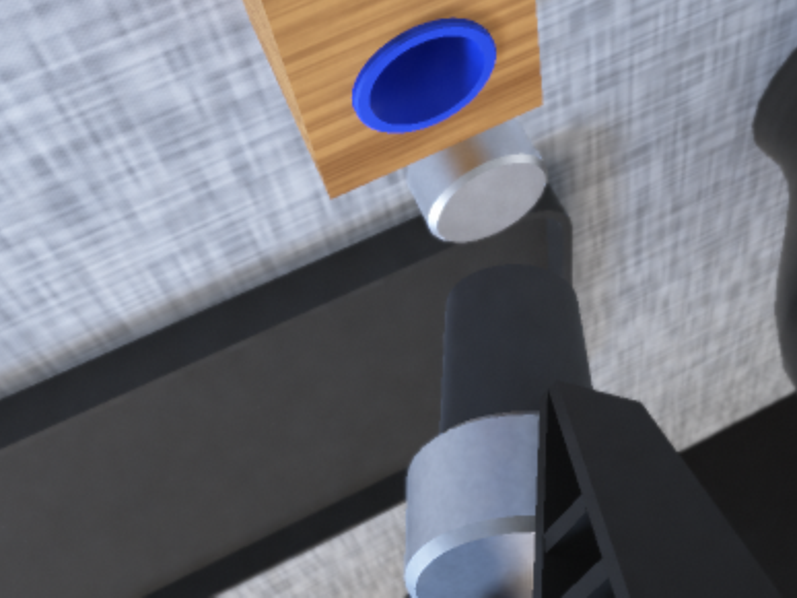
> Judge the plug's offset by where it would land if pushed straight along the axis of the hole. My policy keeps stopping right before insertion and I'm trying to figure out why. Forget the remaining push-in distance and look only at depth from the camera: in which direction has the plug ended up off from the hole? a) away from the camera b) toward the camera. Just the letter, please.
b

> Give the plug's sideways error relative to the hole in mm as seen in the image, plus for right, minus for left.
-4 mm

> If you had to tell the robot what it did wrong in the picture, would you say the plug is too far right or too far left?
I'd say it's too far left.

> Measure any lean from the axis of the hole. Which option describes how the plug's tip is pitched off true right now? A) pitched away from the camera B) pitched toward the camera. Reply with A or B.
A

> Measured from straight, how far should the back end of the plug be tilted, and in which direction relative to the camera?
16.2°, away from the camera

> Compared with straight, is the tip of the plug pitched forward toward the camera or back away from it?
The tip is pitched back away from the camera.

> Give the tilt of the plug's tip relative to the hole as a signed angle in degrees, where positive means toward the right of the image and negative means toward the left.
+20.2°

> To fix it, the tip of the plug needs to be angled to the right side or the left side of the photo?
It needs to be angled to the left side.
